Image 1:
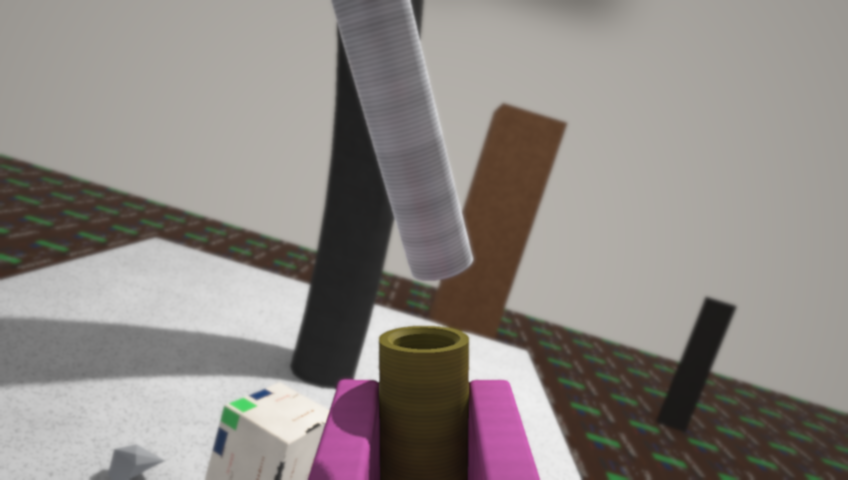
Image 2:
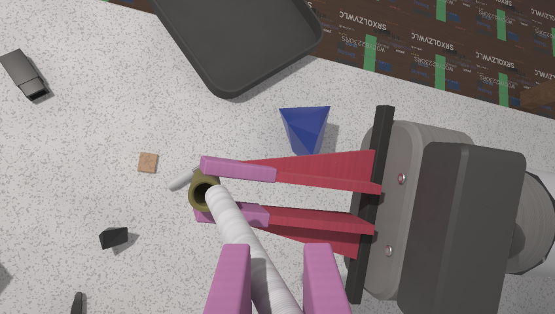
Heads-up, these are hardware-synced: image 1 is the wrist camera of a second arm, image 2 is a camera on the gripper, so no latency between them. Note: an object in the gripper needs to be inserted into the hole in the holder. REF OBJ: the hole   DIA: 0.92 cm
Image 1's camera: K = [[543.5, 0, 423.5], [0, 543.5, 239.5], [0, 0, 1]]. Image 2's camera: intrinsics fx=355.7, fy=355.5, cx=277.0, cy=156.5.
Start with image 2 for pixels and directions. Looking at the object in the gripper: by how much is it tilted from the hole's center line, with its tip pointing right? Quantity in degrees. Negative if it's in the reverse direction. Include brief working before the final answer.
Tip at [216, 195]
50 mm back along its center line: [268, 290]
If it were straight, that would be at [222, 239]
The difference has a component of 46.6 px right
At about 4.36 px/mm, that's 46.6 / 4.36 = 10.7 mm
Its back end leans asin(10.7 / 50) = 12° that way, so its tip points left
=> -12
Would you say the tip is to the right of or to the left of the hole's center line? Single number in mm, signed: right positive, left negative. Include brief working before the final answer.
Tip at [216, 195], hole at [205, 195]
Gap along the axis ≈ 11.4 mm
Pushed straight in, it lands at [216, 190]
Its miss has a component of 10.9 px right
Scale that way ≈ 2.62 px/mm
Offset = 10.9 / 2.62 = 4.2 mm
=> 4.2
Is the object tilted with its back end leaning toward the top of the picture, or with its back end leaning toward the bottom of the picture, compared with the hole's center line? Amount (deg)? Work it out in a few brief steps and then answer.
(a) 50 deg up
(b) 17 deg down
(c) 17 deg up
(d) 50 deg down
Tip at [216, 195]
50 mm back along its center line: [268, 290]
If it were straight, that would be at [222, 239]
The difference has a component of 60.3 px toward the bottom of the picture
At about 4.22 px/mm, that's 60.3 / 4.22 = 14.3 mm
Its back end leans asin(14.3 / 50) = 17° that way, so its tip points toward the top of the picture
=> b
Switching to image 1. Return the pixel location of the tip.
[441, 265]
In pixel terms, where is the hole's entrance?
[423, 337]
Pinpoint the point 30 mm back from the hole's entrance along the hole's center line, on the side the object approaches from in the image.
[423, 129]
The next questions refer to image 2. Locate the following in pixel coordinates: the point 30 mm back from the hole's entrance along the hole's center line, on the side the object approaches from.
[204, 213]
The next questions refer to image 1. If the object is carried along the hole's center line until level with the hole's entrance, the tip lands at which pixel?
[441, 346]
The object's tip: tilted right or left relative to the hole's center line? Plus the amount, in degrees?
right, 14 deg
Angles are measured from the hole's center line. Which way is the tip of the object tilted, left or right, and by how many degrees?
Right, 14 degrees
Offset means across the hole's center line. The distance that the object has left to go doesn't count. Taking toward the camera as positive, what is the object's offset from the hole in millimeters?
3.8 mm
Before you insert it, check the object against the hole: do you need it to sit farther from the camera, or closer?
Farther
